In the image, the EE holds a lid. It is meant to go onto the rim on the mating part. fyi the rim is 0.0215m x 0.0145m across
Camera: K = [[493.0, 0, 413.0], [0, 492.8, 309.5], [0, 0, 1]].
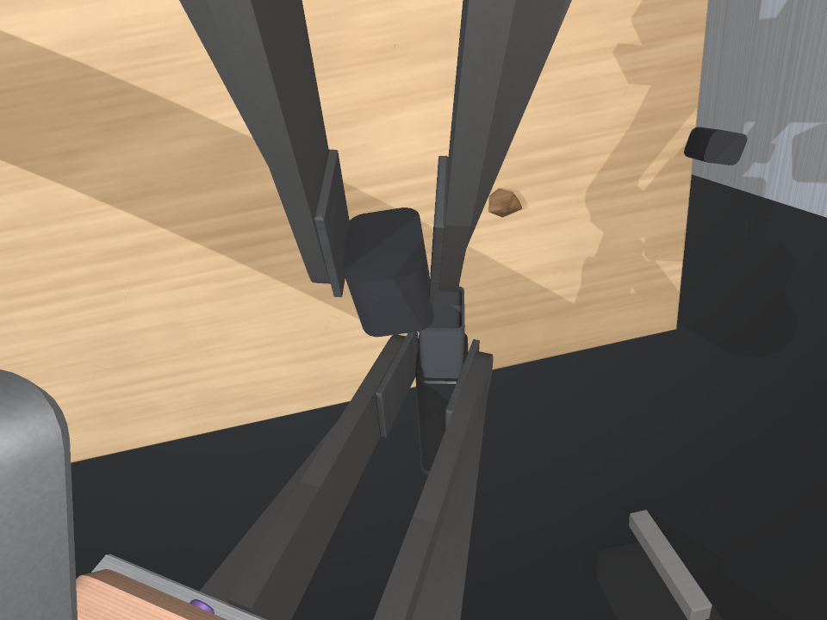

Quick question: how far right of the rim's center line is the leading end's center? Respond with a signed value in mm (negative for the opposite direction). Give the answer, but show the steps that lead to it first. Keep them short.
Leading end at (397, 298), rim at (442, 307)
Gap along the axis ≈ 13.2 mm
Pushed straight on, it lands at (399, 330)
Its miss has a component of 43.3 px left
Scale that way ≈ 3.15 px/mm
Offset = 43.3 / 3.15 = 13.7 mm
Answer: -13.7
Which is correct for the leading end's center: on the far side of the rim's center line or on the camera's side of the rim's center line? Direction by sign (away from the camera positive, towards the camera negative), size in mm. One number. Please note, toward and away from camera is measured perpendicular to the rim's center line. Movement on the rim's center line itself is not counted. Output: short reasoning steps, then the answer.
Leading end at (397, 298), rim at (442, 307)
Gap along the axis ≈ 13.2 mm
Pushed straight on, it lands at (399, 330)
Its miss has a component of 20.9 px towards the camera
Scale that way ≈ 2.19 px/mm
Offset = 20.9 / 2.19 = 9.5 mm
Answer: -9.5
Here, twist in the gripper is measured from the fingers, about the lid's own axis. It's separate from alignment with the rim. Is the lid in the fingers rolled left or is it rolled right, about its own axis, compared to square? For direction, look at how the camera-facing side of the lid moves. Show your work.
Across its leading end, its midline runs from (362, 303) to (431, 293)
Square in the fingers, that would run from (363, 300) to (431, 296)
So it's rolled about 7° right
Answer: Right
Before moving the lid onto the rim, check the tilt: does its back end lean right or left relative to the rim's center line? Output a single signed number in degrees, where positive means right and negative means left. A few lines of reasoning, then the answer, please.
Leading end at (397, 298)
20 mm back along its center line: (384, 247)
If it were straight, that would be at (392, 242)
The difference has a component of 7.7 px left
At about 3.79 px/mm, that's 7.7 / 3.79 = 2.0 mm
Its back end leans asin(2.0 / 20) = 6° that way, so its leading end points right
Answer: -6
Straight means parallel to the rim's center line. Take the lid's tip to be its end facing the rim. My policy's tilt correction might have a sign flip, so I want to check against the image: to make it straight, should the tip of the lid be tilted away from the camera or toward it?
The tip should be tilted toward the camera.
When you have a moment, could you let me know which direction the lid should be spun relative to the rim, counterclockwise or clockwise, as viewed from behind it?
Clockwise
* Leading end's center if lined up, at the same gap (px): (442, 275)
